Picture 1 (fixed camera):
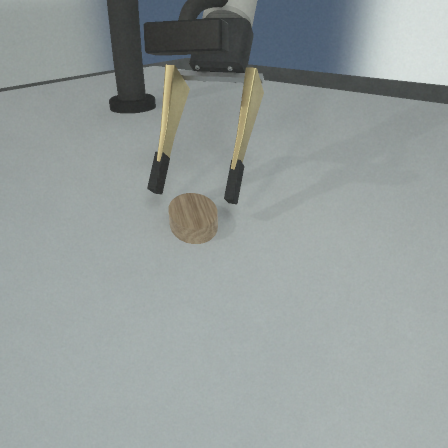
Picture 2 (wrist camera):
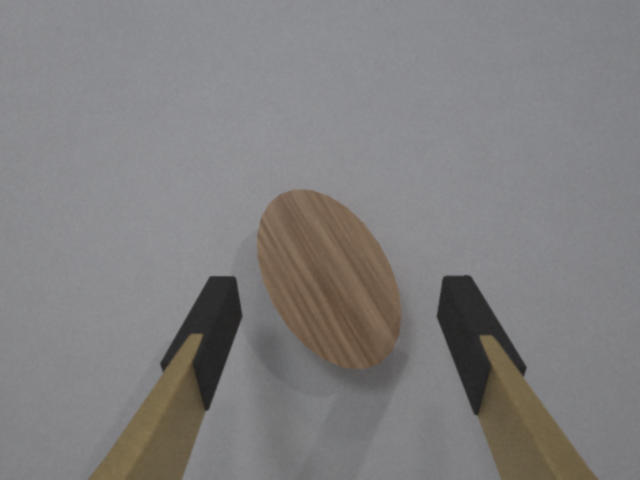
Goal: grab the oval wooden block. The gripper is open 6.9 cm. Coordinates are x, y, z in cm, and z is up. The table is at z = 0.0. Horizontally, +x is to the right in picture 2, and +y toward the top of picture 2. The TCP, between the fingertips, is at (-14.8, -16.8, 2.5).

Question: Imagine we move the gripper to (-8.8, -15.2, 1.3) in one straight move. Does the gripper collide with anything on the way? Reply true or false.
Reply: true
